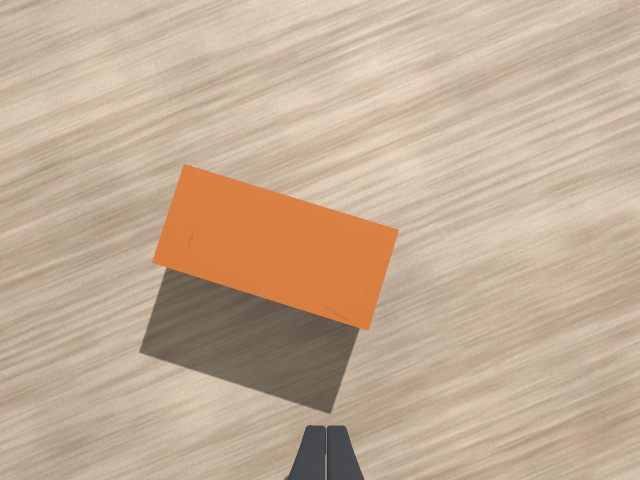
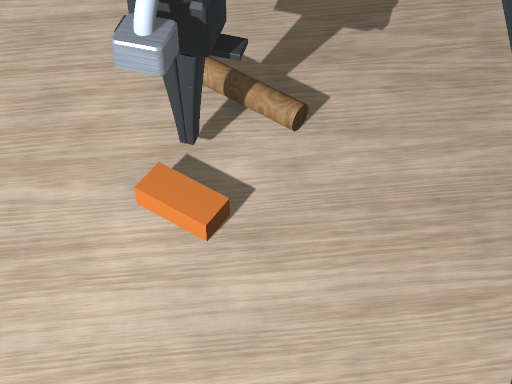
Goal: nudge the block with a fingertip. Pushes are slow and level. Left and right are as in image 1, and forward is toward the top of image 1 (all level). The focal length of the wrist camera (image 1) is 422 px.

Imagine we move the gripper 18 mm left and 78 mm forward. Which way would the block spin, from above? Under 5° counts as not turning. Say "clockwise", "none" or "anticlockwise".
anticlockwise
